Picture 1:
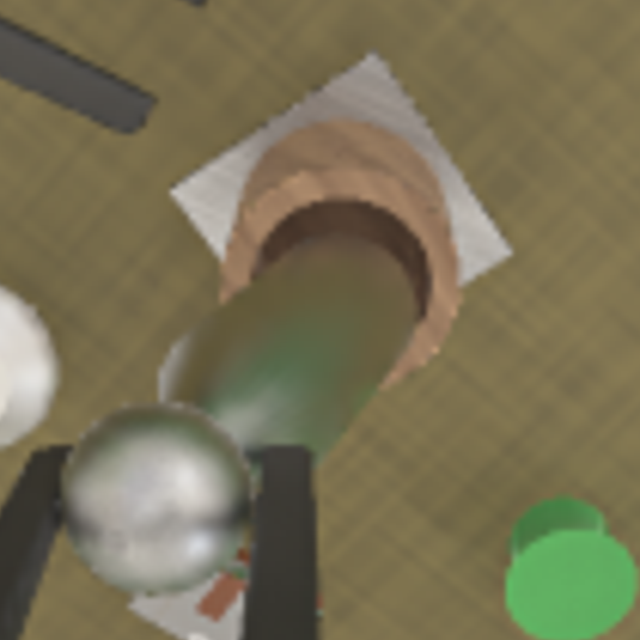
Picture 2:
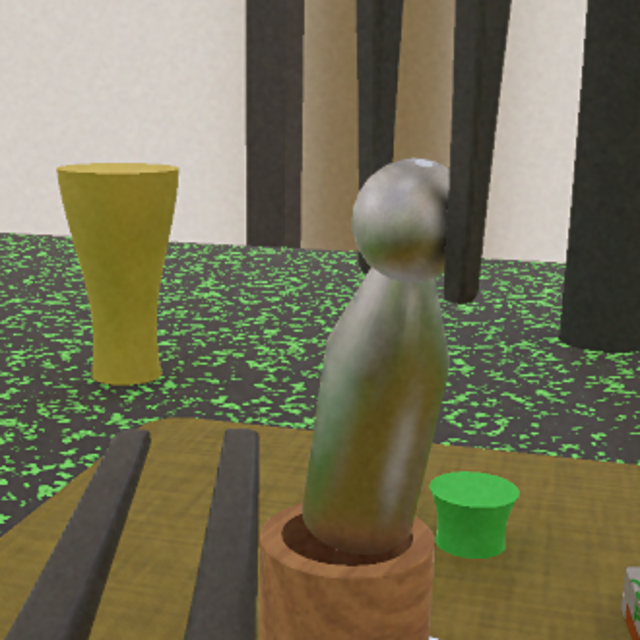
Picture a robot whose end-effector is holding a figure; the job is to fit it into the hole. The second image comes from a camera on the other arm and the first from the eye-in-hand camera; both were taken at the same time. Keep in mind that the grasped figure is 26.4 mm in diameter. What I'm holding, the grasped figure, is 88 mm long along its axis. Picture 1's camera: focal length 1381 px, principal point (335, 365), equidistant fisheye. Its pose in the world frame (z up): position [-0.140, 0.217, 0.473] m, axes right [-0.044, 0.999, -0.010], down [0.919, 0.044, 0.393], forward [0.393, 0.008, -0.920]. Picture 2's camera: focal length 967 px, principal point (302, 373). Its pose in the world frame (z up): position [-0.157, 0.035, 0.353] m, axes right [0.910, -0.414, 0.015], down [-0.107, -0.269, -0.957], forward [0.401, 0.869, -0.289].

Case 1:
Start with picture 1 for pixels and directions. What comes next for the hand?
Swing the figure's rear end 17° right and 2° away from the camera, pivoting on its leading end. Move the figure 2.7 mm towards the camera. Then guide it straight in.
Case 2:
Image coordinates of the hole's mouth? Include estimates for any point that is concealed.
(341, 284)
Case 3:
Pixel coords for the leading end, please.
(342, 307)
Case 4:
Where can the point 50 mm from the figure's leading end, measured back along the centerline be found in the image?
(234, 418)
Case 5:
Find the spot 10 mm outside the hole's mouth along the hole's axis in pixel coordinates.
(341, 305)
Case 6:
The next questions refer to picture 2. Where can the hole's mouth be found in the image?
(347, 534)
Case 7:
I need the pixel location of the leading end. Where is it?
(357, 517)
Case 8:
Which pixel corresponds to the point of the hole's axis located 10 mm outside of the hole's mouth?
(348, 495)
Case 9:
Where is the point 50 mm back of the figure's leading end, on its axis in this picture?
(391, 335)
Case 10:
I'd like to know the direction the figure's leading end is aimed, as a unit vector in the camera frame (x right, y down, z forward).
[-0.11, 0.83, 0.54]
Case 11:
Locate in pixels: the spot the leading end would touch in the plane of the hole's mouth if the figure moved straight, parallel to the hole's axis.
(356, 531)
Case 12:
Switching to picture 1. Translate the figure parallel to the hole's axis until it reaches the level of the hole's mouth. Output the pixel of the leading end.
(342, 299)
